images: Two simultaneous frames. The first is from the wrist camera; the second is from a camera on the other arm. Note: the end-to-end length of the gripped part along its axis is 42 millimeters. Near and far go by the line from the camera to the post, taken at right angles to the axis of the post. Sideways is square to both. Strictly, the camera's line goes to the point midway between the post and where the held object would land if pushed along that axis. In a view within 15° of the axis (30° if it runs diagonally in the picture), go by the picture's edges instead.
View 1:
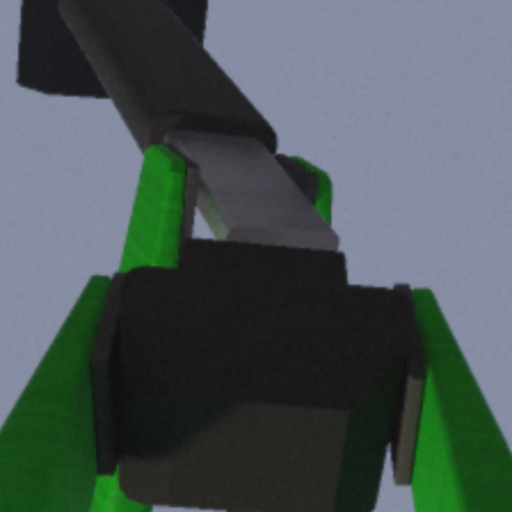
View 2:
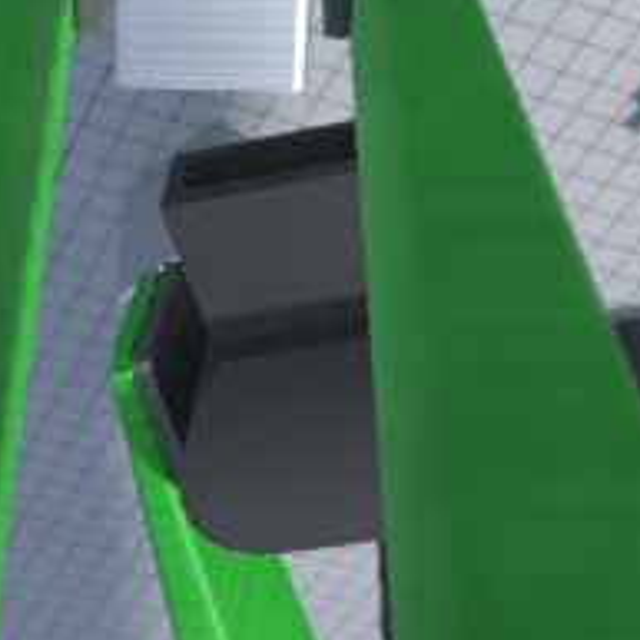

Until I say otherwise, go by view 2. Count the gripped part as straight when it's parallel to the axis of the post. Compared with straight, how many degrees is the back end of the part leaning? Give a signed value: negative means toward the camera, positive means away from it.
-3°

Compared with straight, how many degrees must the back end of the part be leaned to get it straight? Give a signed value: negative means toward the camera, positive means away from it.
+3°

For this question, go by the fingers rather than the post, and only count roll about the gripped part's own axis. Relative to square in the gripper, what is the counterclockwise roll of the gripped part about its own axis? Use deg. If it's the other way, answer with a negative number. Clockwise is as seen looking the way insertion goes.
-3

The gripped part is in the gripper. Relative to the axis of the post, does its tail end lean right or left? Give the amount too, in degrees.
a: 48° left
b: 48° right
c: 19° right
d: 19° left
c

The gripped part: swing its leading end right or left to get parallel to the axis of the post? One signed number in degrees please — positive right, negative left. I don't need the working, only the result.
19

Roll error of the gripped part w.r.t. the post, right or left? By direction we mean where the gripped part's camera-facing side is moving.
left

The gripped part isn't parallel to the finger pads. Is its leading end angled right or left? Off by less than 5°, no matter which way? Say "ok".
ok
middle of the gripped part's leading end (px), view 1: [262, 273]
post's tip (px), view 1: [283, 245]
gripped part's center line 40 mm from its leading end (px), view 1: [256, 450]
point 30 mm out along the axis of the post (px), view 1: [358, 350]
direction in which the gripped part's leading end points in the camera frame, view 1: [-0.01, -0.58, 0.82]
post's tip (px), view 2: [210, 74]
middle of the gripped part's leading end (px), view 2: [274, 158]
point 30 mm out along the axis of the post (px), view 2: [204, 324]
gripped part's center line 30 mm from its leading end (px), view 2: [356, 399]
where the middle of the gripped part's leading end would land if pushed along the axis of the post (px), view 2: [278, 76]
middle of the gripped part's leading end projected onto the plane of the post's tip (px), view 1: [243, 243]

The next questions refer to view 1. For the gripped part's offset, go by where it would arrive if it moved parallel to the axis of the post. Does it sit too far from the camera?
No.
